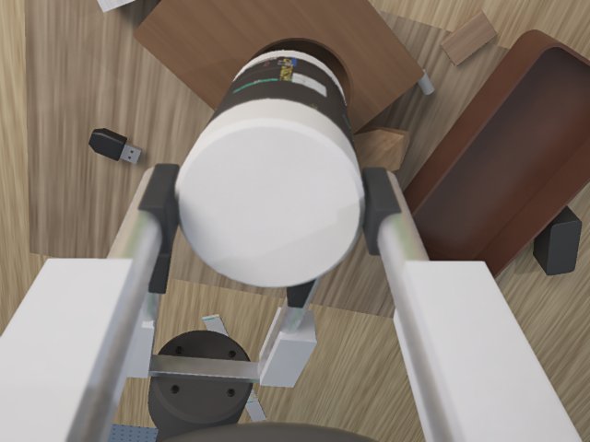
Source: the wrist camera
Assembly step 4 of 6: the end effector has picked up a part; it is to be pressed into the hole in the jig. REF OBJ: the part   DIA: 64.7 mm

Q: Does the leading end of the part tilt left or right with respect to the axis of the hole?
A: Right
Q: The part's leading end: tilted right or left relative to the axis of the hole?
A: Right
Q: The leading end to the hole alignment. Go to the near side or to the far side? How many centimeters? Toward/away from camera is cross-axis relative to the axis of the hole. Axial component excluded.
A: Far side, 0.40 cm
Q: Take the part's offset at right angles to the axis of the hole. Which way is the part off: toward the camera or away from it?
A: Toward the camera, 4.0 mm.
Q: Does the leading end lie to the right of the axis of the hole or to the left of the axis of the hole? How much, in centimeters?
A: Left, 0.60 cm
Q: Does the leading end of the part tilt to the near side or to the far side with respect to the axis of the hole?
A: Far side
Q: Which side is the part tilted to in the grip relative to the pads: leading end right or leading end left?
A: Right
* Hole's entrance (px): (295, 97)
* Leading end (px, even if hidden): (286, 111)
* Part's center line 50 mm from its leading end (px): (281, 142)
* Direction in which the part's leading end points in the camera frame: [0.03, -0.48, 0.88]
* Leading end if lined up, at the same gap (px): (297, 117)
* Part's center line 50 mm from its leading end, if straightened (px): (288, 152)
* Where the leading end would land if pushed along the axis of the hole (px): (285, 92)
